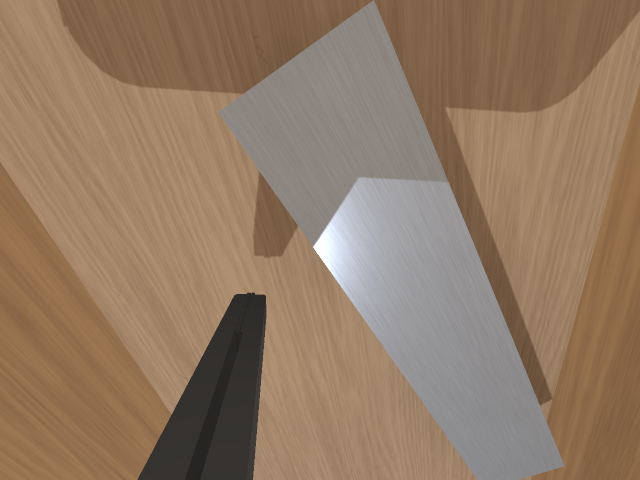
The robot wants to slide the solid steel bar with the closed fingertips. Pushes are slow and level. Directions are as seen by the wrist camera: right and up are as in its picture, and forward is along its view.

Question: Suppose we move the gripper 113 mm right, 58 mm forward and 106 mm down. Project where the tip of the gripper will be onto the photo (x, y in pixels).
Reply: (478, 469)

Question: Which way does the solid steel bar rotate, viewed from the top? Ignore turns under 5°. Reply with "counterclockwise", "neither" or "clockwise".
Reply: neither
